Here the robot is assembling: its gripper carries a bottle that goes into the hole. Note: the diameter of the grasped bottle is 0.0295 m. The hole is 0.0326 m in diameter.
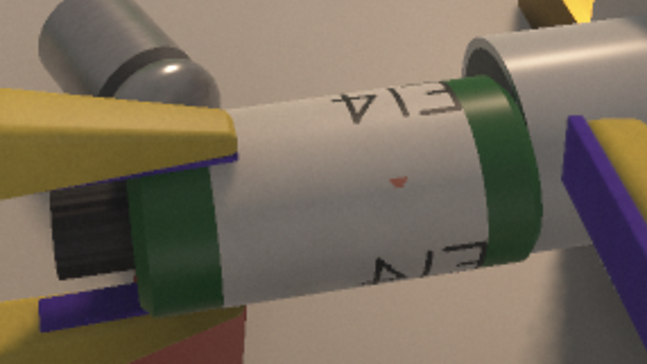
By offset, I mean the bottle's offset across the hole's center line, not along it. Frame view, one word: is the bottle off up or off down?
down

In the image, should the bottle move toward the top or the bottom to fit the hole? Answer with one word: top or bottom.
top

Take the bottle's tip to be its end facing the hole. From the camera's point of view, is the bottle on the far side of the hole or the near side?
The near side

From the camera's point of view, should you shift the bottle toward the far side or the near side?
The far side

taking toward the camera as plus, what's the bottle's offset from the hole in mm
+9 mm
